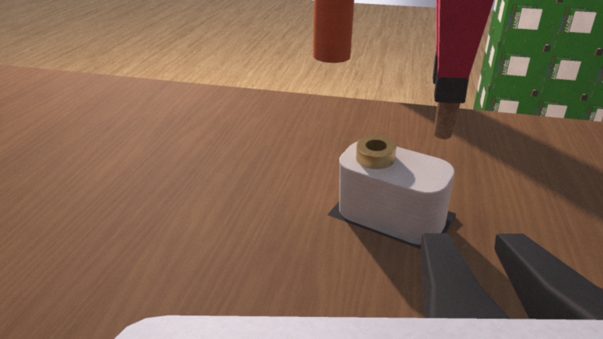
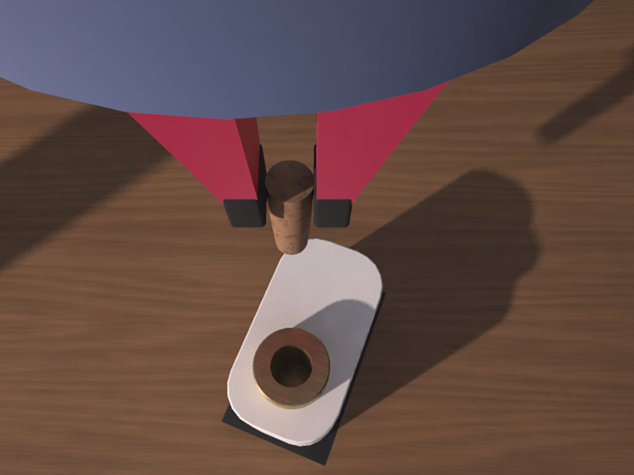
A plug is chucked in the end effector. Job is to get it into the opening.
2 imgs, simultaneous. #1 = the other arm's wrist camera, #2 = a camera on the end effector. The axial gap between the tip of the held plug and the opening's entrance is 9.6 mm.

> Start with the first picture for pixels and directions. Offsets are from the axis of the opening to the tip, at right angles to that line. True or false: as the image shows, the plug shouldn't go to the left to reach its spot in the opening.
False
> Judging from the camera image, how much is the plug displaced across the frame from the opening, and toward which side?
35.2 mm toward the right
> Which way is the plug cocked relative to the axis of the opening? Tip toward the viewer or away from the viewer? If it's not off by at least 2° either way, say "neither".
neither
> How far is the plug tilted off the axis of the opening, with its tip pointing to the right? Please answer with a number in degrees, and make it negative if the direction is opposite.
-2
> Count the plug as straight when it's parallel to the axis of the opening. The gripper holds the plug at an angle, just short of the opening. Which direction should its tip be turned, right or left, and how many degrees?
Right, 2 degrees
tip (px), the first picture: (442, 134)
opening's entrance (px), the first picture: (376, 145)
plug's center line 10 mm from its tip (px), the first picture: (445, 118)
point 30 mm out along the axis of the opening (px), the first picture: (379, 97)
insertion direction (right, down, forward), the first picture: [0.04, 0.81, 0.58]
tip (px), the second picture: (291, 239)
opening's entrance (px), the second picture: (291, 365)
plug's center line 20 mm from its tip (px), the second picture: (290, 208)
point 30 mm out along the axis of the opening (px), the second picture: (287, 344)
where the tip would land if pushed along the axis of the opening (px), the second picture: (292, 251)
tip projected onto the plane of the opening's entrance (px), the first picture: (440, 149)
